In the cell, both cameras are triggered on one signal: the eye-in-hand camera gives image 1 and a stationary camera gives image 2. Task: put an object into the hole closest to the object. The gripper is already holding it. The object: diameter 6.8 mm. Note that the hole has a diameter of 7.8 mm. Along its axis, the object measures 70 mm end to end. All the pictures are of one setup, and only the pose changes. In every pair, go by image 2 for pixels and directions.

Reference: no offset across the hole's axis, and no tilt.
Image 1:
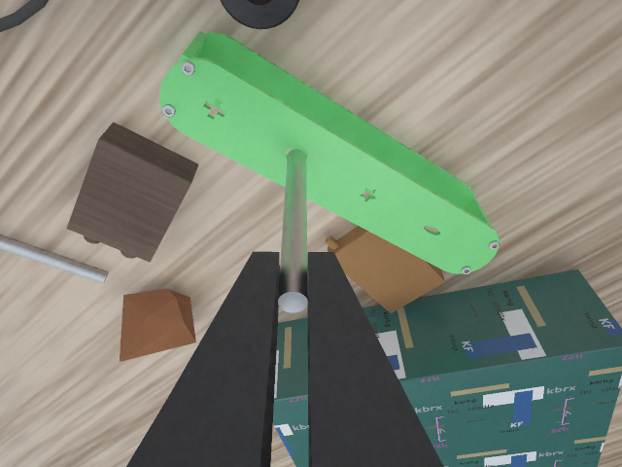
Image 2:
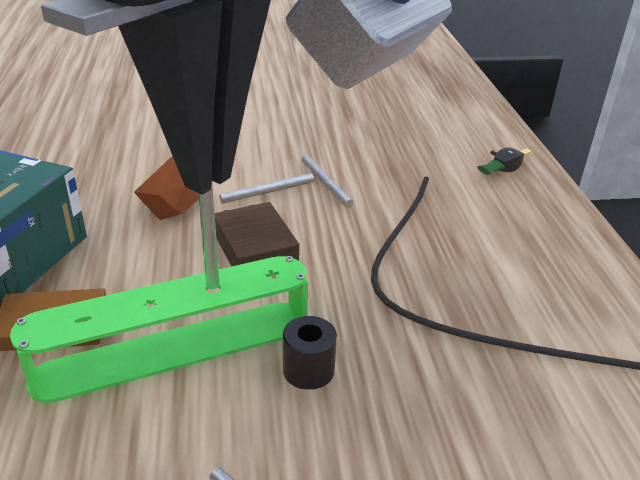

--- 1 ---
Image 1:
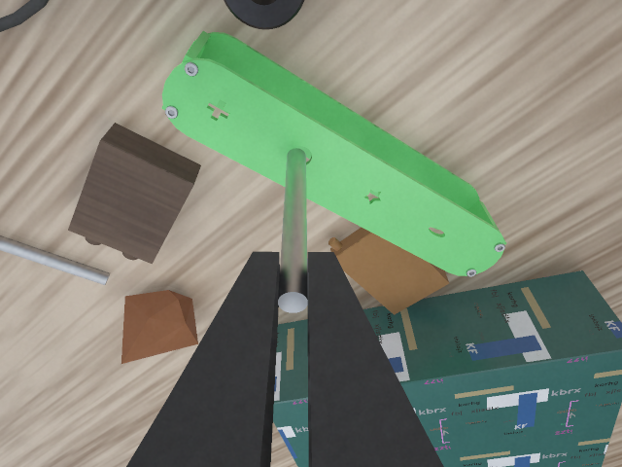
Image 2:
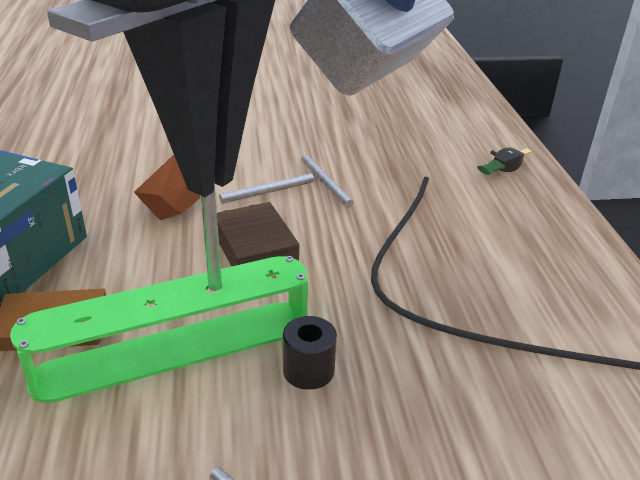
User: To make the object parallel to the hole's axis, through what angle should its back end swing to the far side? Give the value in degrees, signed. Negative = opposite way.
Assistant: 0

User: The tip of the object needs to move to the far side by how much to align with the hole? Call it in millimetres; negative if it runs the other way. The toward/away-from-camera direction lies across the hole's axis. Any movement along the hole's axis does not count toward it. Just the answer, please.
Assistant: -1.2

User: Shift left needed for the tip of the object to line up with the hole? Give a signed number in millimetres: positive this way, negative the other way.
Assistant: 1.1
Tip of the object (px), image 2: (215, 286)
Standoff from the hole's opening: 0.2 mm

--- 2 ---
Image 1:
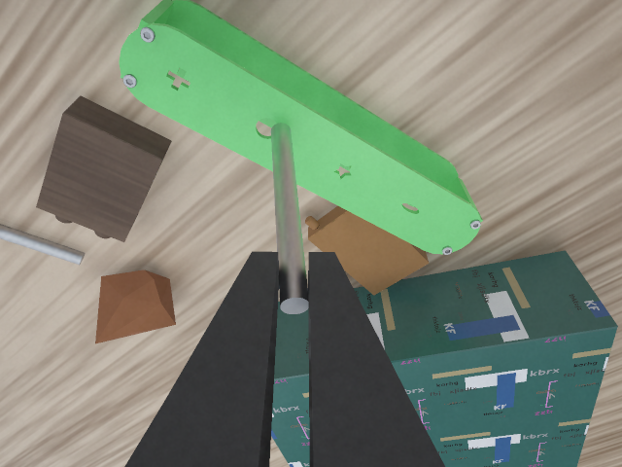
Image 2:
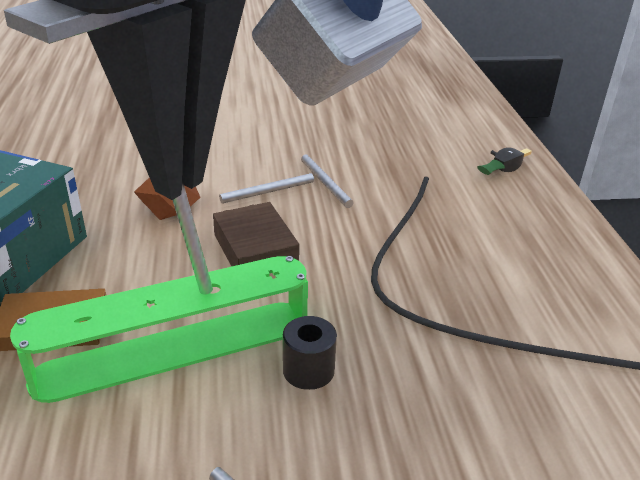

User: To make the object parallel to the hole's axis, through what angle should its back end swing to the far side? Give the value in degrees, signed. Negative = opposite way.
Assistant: -2

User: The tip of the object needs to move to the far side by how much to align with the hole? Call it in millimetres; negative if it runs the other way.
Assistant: 3.4

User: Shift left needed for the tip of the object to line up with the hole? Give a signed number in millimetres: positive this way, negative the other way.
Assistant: -3.5
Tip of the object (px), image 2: (206, 290)
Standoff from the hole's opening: 2.2 mm
